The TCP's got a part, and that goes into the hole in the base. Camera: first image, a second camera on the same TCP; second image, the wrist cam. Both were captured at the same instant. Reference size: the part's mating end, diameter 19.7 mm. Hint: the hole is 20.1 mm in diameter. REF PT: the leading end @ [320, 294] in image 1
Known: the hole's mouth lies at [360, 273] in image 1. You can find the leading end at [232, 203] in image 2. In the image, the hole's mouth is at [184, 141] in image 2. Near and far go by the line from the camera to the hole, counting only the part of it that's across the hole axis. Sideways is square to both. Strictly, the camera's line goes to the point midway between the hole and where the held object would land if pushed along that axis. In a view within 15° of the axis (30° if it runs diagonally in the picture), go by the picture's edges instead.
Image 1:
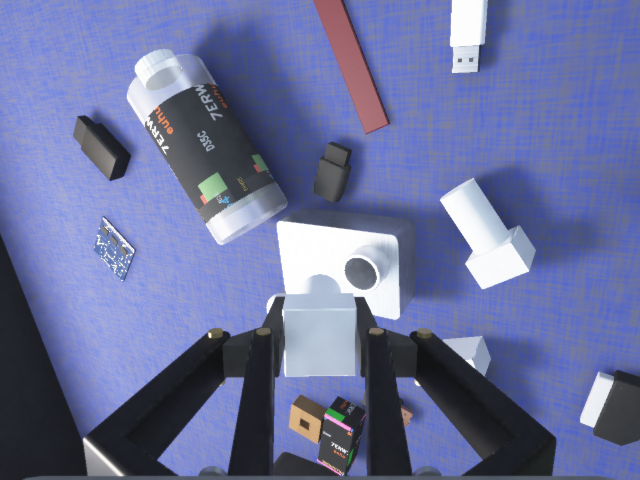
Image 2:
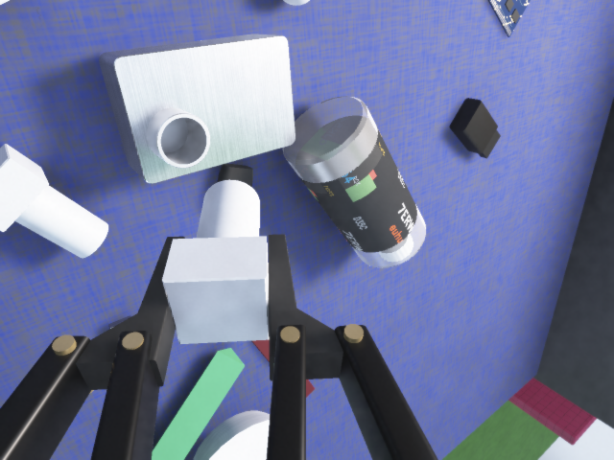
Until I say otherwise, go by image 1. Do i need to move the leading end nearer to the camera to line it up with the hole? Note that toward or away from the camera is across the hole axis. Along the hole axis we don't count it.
no

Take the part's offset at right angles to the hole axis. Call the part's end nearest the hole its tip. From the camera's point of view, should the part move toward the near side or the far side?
Toward the far side.

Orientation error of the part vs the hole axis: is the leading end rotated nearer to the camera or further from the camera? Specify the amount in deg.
30 degrees further

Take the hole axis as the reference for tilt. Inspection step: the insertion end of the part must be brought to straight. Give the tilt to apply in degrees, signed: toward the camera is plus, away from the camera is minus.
30°
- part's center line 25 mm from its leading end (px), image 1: [320, 315]
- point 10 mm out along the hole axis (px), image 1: [352, 281]
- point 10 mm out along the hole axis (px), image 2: [193, 146]
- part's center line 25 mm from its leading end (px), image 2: [227, 249]
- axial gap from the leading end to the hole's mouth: 46 mm
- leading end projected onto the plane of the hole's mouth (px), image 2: [184, 169]
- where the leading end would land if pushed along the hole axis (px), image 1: [363, 254]
